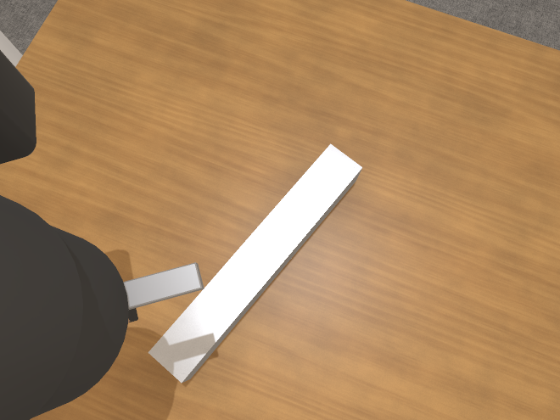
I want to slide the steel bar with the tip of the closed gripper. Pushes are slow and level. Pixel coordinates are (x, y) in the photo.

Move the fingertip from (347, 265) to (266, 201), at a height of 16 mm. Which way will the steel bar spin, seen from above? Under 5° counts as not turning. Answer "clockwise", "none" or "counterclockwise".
counterclockwise
